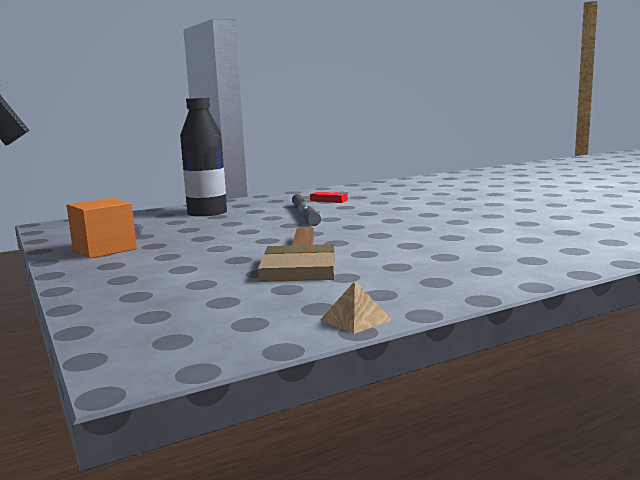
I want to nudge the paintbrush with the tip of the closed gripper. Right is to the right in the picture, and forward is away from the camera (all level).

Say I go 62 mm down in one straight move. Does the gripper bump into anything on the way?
No
